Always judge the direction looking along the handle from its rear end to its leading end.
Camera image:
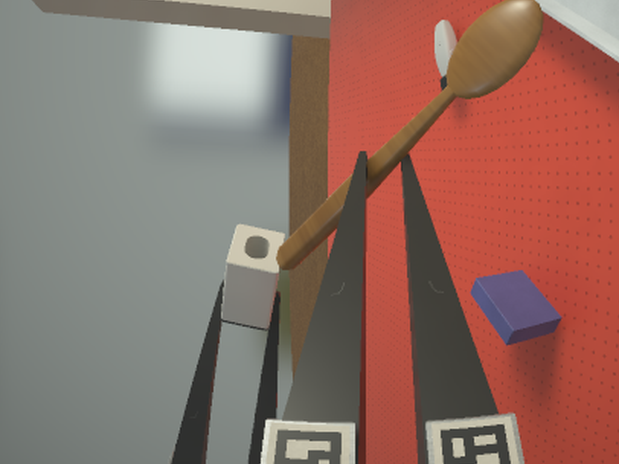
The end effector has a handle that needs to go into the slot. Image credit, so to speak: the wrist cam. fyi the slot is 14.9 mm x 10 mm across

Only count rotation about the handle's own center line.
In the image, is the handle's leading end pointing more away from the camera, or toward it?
away
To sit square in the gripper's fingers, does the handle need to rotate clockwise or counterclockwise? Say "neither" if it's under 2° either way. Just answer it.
clockwise
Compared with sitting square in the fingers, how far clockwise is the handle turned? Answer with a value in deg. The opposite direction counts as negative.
-34
